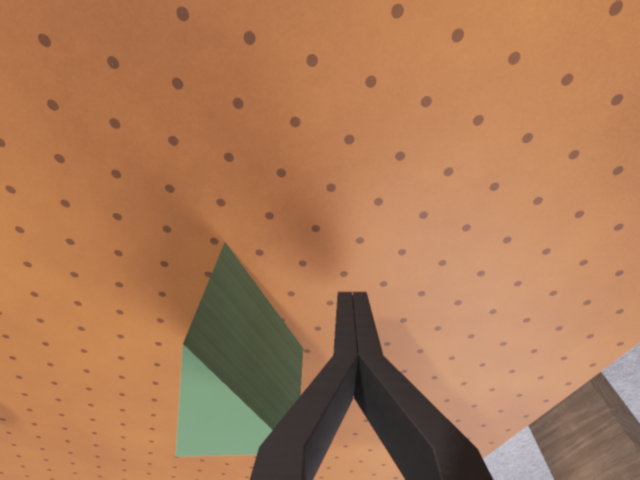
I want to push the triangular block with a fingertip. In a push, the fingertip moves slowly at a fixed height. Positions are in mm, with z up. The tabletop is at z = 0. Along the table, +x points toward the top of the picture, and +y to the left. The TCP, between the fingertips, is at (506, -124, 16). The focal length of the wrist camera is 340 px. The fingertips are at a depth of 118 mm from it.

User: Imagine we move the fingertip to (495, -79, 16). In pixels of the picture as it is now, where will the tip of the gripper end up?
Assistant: (226, 335)

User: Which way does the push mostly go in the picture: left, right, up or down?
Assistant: left

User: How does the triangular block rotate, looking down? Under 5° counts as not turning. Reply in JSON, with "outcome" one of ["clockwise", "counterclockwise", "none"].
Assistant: {"outcome": "counterclockwise"}
